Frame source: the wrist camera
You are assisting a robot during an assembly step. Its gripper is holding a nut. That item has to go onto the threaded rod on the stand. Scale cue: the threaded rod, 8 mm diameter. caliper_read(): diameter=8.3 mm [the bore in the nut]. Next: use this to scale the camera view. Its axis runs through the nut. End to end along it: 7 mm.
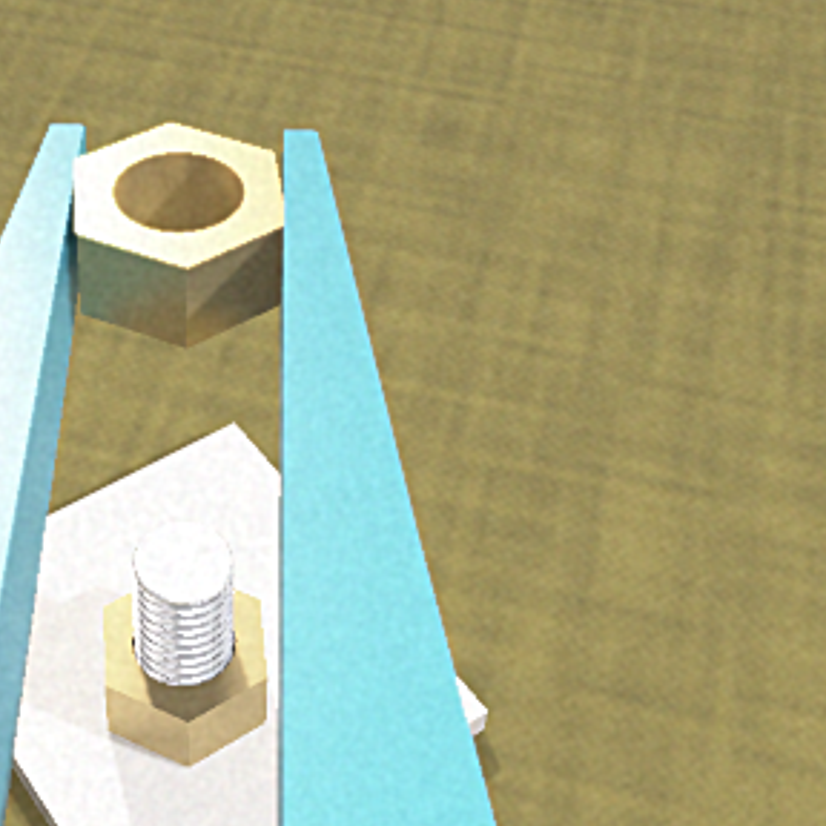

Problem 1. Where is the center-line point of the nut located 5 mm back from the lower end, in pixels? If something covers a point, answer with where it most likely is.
(178, 213)

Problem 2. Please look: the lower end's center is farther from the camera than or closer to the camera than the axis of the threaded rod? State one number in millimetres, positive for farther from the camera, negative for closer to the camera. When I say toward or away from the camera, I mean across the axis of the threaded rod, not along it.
0

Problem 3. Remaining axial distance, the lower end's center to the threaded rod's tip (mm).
30 mm

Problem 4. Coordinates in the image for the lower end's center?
(178, 274)

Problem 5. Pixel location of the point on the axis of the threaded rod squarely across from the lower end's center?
(178, 275)

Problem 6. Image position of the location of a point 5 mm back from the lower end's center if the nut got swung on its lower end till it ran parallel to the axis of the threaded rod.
(177, 216)

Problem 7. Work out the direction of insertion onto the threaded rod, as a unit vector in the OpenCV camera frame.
[0.00, 0.75, 0.66]

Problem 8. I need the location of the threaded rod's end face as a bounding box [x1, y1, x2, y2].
[132, 519, 233, 601]

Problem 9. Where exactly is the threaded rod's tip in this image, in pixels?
(182, 559)

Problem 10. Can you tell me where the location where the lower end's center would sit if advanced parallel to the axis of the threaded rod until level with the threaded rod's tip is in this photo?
(183, 558)

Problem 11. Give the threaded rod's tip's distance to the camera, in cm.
13.5 cm

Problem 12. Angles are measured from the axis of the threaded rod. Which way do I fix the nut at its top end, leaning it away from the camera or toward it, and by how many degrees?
Toward the camera, 3.3°

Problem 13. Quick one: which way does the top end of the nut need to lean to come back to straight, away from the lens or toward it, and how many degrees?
Toward the lens, 3.3°
